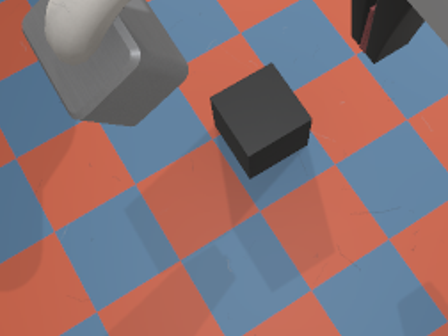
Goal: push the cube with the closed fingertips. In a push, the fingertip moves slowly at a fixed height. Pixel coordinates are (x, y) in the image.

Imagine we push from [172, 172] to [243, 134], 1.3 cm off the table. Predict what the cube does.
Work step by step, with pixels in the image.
In the image, it goes mostly right.
The center of mass is at [260, 122].
The push's line passes through the center of mass.
Pushing right, through the center of mass, slides it with almost no turn.
Answer: It slides along with almost no turn.
